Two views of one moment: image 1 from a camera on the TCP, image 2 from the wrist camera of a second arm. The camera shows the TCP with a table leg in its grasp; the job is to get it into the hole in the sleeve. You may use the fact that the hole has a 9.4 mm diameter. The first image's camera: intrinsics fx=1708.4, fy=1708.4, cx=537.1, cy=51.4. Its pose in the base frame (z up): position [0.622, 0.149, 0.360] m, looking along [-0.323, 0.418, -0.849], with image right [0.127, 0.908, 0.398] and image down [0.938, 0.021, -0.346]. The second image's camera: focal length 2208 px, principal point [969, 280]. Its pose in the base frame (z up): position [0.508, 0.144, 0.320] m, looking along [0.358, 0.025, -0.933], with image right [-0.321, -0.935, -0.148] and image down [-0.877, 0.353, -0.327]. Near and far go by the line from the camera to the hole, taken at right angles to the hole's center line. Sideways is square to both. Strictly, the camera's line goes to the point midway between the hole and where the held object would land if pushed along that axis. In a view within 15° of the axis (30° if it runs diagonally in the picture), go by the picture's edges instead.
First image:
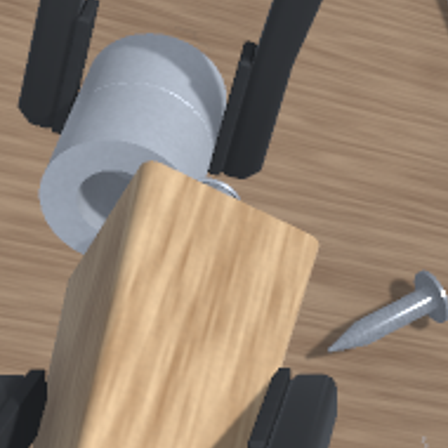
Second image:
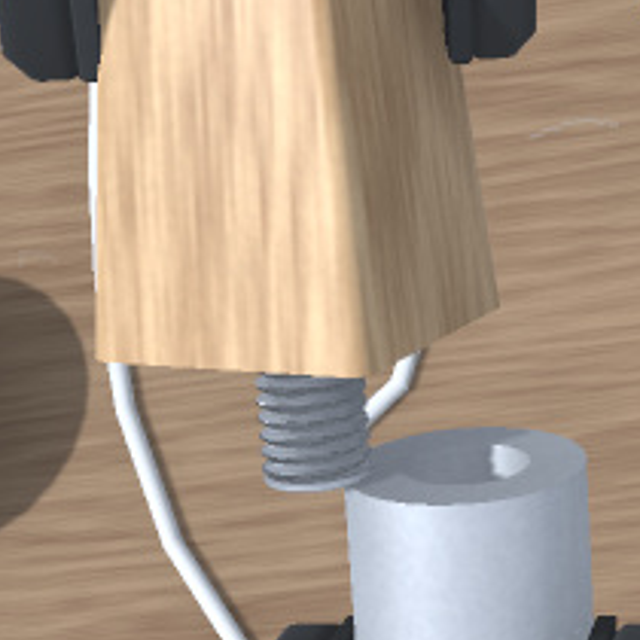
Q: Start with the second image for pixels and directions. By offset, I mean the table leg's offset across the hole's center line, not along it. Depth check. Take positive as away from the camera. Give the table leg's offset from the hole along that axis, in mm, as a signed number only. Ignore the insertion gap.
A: -0.7

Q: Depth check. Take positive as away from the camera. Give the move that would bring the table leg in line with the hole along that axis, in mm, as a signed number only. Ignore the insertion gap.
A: +0.7

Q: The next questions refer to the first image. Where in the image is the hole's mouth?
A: [116, 203]

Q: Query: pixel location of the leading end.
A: [208, 203]

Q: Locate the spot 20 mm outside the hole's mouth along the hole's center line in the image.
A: [76, 315]

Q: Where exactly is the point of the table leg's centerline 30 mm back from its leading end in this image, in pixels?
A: [161, 384]

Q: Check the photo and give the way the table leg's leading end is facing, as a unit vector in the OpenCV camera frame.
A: [0.00, -0.53, 0.85]

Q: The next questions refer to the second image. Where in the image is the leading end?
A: [318, 476]

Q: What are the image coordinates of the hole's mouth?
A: [466, 464]

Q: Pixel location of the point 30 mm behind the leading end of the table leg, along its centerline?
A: [285, 72]

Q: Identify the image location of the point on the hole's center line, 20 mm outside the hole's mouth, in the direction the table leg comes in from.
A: [451, 204]

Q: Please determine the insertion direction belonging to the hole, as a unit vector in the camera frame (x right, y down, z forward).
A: [0.00, 0.97, 0.25]

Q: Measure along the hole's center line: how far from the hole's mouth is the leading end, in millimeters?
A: 0.2 mm

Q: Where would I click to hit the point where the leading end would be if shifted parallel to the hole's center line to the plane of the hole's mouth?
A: [318, 479]

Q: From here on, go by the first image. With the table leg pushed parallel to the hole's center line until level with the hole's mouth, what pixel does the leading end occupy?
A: [209, 202]
